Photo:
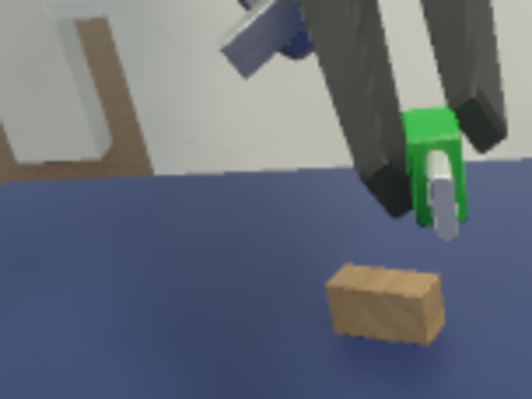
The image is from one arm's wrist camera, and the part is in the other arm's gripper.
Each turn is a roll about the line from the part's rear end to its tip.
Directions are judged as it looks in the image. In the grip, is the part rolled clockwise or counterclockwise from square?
Clockwise
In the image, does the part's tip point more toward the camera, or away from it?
Toward
